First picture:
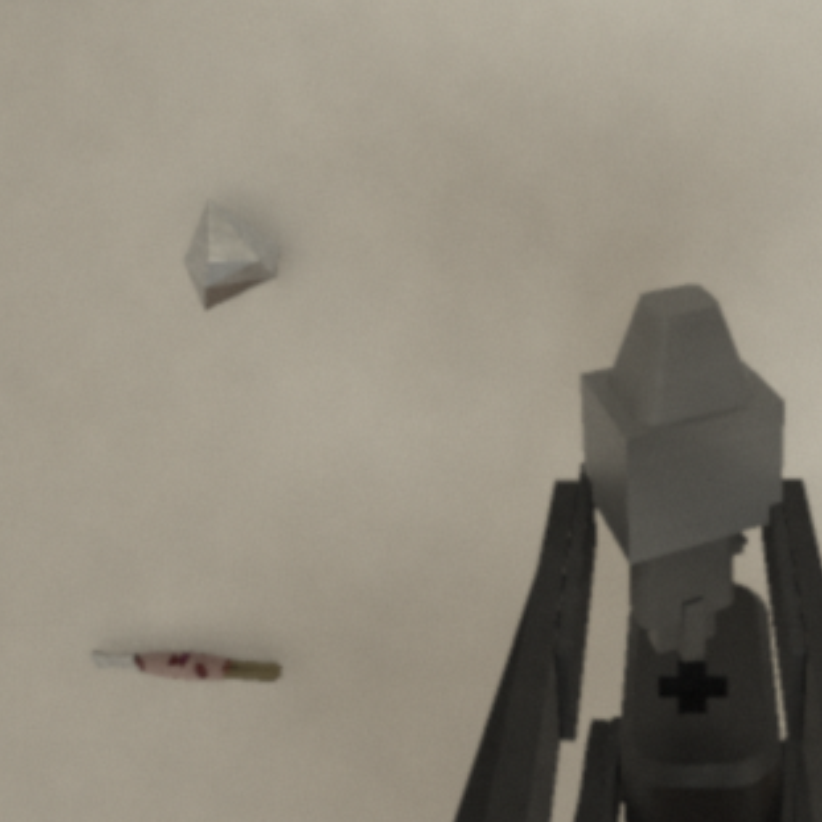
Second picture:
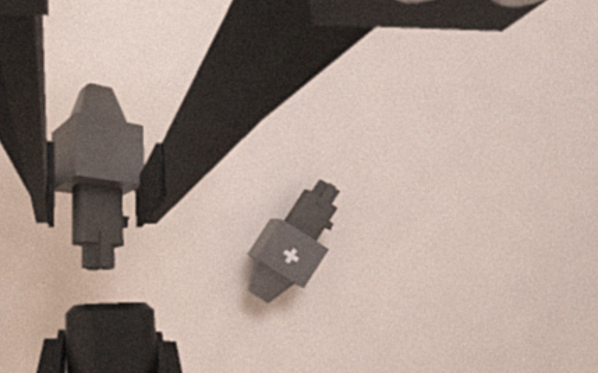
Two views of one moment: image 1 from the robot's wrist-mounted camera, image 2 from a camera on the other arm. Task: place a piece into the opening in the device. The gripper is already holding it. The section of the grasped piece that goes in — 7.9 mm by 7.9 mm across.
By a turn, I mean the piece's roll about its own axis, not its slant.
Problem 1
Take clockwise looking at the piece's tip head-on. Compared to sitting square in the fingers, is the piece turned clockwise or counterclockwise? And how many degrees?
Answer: 23° clockwise
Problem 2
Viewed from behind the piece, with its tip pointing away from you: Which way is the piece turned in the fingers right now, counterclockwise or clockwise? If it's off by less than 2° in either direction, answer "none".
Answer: counterclockwise
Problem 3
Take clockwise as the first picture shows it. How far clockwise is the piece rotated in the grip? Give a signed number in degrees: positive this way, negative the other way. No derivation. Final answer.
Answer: -23
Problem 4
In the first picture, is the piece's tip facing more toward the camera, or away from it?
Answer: away
